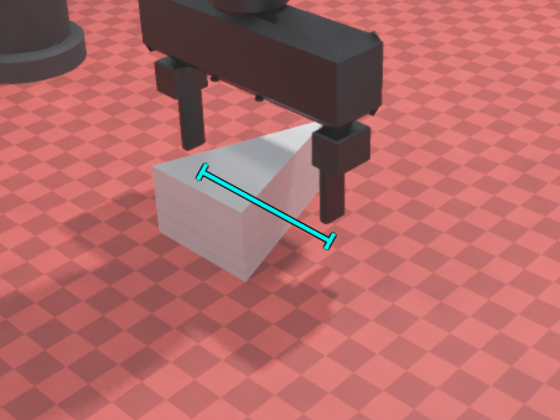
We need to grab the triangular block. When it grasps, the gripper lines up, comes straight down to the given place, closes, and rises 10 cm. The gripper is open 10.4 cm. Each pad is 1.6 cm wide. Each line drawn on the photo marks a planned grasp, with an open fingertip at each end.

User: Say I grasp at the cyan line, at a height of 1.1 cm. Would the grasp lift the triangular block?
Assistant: Yes.
